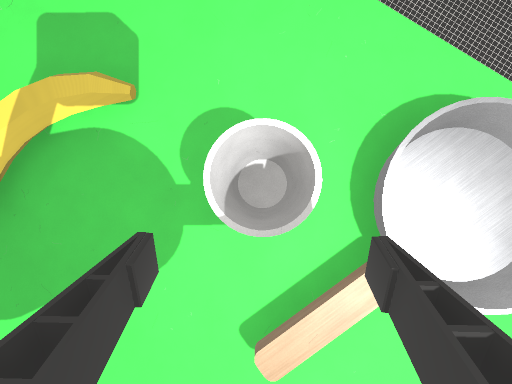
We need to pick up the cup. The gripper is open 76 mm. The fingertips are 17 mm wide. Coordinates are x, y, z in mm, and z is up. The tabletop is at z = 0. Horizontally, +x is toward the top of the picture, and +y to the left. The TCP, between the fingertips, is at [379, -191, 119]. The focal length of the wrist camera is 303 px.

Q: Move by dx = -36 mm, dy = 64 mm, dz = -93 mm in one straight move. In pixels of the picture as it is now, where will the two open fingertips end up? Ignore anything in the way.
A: [109, 281] and [222, 283]

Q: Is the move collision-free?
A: Yes.
